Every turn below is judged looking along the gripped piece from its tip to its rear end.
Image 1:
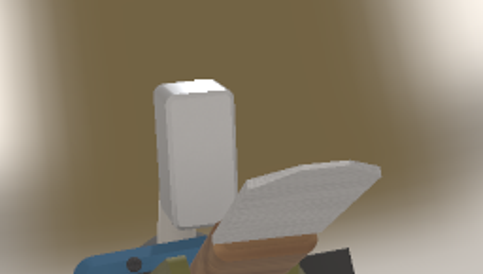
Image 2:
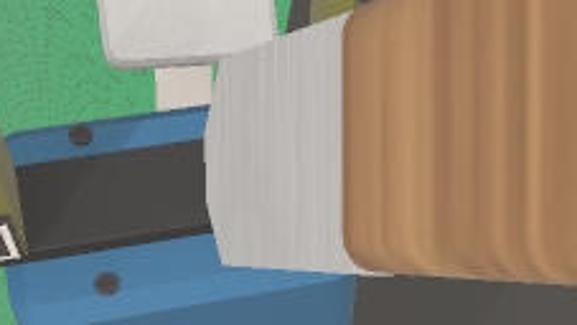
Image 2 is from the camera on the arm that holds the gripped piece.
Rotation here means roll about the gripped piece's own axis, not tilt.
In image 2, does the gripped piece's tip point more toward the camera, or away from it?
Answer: away
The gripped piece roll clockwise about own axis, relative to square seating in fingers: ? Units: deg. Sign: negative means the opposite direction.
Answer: 4
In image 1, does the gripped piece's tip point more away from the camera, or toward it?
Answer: toward
